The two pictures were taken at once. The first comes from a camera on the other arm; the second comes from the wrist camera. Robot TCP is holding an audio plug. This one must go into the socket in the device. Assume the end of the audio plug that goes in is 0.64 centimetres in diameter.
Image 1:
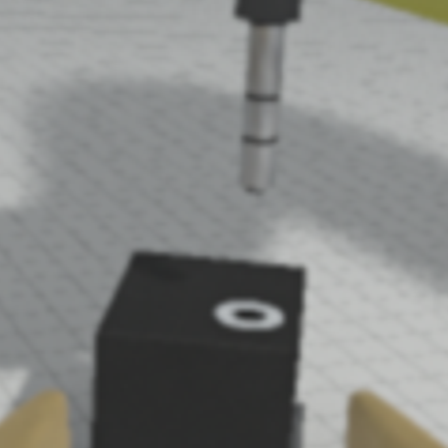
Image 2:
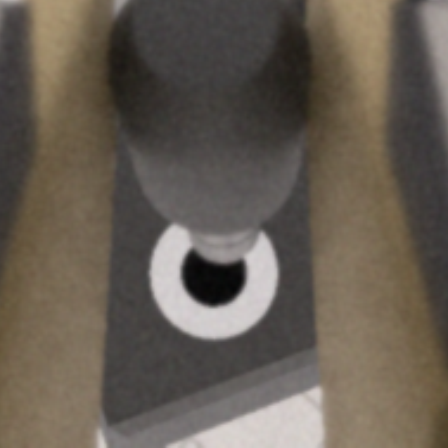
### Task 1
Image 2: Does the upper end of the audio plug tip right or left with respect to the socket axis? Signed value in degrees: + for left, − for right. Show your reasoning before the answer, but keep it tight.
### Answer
Lower end at (223, 226)
50 mm back along its center line: (210, 78)
If it were straight, that would be at (224, 96)
The difference has a component of 13.4 px left
At about 17.45 px/mm, that's 13.4 / 17.45 = 0.8 mm
Its upper end leans asin(0.8 / 50) = 1° that way, so its lower end points right
Answer: 1
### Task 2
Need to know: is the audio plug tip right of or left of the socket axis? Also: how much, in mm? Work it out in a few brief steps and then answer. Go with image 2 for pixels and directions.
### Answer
Lower end at (223, 226), socket at (214, 272)
Gap along the axis ≈ 23.5 mm
Pushed straight in, it lands at (223, 261)
Its miss has a component of 10.0 px right
Scale that way ≈ 10.12 px/mm
Offset = 10.0 / 10.12 = 1.0 mm
Answer: right, 1.0 mm
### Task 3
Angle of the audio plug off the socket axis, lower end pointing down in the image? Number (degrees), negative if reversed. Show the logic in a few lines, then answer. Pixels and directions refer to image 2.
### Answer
Lower end at (223, 226)
50 mm back along its center line: (210, 78)
If it were straight, that would be at (224, 96)
The difference has a component of 17.9 px up in the image
At about 17.18 px/mm, that's 17.9 / 17.18 = 1.0 mm
Its upper end leans asin(1.0 / 50) = 1° that way, so its lower end points down in the image
Answer: 1
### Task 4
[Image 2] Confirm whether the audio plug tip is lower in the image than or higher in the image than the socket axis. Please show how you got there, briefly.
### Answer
Lower end at (223, 226), socket at (214, 272)
Gap along the axis ≈ 23.5 mm
Pushed straight in, it lands at (223, 261)
Its miss has a component of 11.0 px up in the image
Scale that way ≈ 10.36 px/mm
Offset = 11.0 / 10.36 = 1.1 mm
Answer: higher
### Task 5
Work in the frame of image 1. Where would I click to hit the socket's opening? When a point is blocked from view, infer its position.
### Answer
(249, 315)
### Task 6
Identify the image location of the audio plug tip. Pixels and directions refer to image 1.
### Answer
(256, 189)
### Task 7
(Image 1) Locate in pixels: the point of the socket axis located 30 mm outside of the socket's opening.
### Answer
(263, 155)
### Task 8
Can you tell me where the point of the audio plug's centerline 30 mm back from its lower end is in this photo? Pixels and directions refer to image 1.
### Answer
(267, 18)
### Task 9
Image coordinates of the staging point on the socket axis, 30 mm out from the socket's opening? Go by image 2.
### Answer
(211, 227)
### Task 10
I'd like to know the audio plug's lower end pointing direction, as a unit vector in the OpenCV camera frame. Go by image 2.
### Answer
[0.02, 0.38, 0.92]
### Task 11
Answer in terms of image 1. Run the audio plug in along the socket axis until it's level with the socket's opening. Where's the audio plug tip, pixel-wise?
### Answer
(246, 312)
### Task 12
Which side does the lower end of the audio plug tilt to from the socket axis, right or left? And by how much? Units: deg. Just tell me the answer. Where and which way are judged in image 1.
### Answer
right, 1°
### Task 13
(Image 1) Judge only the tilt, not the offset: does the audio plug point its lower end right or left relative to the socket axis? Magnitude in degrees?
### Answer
right, 1°
